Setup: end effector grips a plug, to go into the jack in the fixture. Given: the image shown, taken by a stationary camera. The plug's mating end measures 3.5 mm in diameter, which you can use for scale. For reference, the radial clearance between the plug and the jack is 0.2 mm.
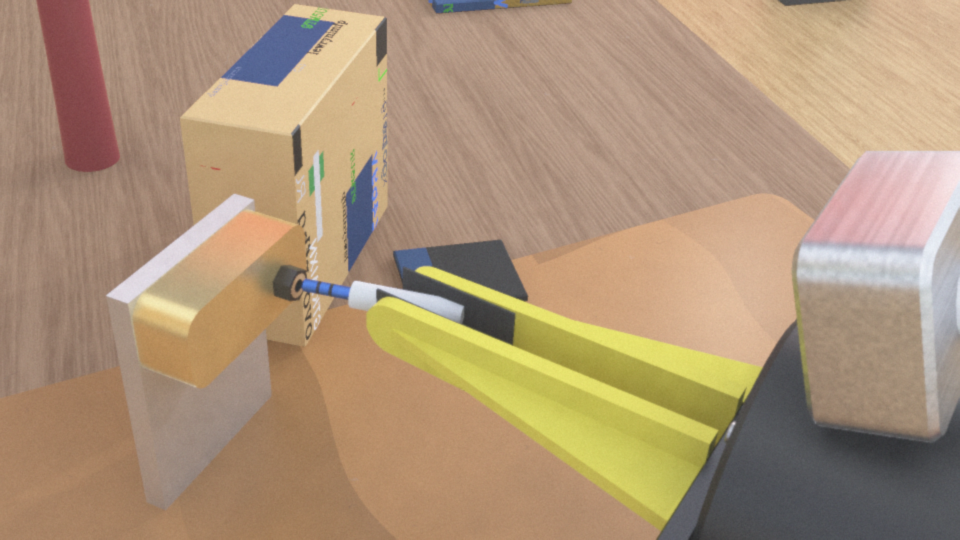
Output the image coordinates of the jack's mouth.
[298, 285]
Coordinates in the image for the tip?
[303, 284]
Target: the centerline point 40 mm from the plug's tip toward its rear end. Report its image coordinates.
[448, 312]
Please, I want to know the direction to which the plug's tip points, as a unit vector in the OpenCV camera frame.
[-0.97, -0.18, 0.17]
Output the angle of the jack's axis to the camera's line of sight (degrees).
63 degrees
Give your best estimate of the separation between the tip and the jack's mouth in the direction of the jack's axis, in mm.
1.5 mm
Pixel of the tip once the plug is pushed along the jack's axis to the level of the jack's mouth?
[298, 282]
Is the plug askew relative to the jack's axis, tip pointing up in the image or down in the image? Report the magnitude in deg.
Down, 7 degrees
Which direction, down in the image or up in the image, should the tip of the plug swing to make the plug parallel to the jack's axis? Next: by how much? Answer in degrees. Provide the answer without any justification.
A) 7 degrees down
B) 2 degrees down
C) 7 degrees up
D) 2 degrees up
C
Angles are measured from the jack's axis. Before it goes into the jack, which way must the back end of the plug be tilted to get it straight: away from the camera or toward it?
The back end must be tilted 8° toward the camera.
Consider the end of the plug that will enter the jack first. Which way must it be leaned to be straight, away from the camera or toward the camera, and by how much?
Away from the camera, 8°
